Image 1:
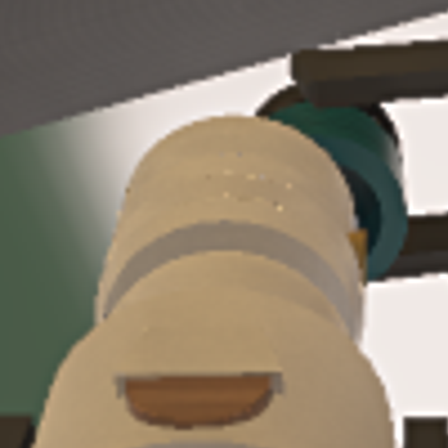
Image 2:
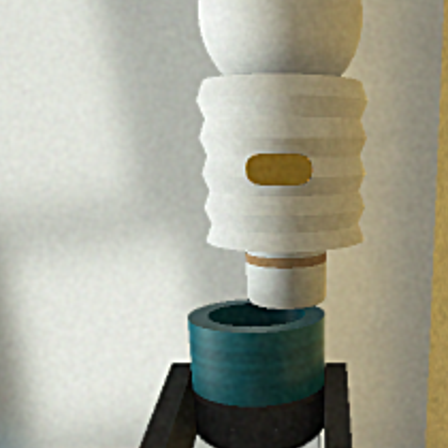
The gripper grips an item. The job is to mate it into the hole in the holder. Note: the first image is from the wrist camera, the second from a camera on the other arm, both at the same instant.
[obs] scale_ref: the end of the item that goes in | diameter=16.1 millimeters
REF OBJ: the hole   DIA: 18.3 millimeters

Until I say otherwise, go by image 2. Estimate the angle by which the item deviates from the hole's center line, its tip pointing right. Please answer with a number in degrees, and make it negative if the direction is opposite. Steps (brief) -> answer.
Tip at (287, 298)
50 mm back along its center line: (281, 18)
If it were straight, that would be at (281, 21)
The difference has a component of 0.7 px left
At about 5.73 px/mm, that's 0.7 / 5.73 = 0.1 mm
Its back end leans asin(0.1 / 50) = 0° that way
Final answer: 0
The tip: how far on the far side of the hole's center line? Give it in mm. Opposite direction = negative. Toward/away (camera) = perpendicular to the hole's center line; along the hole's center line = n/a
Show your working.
Image 2: tip at (287, 298), hole at (257, 313)
Image 1: tip at (242, 188), hole at (319, 220)
Let g be the gap along the axis, d the offset away from image 2's camera, and s the offset to the right in image 2
s ≈ 6.0 mm
In image 2 it looks 2.9 mm out along the axis: 0.97 g + 0.25 d - 0.01 s = 2.9
In image 1 it looks -11.0 mm across the axis (right is positive): -0.99 d - 0.14 s = -11.0
Solving: g = 0.4 mm, d = 10.3 mm
Final answer: 10.3
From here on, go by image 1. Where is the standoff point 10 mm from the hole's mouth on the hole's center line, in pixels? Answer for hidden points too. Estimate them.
(317, 251)
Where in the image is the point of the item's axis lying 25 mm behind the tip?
(235, 271)
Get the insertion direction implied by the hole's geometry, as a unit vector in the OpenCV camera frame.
[-0.01, -0.57, 0.82]
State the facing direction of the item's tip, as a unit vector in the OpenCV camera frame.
[-0.05, -0.57, 0.82]
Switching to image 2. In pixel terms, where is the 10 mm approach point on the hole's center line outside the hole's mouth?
(254, 260)
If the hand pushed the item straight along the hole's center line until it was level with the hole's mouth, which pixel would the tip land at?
(287, 300)
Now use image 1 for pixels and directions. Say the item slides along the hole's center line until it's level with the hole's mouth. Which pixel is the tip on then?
(242, 186)
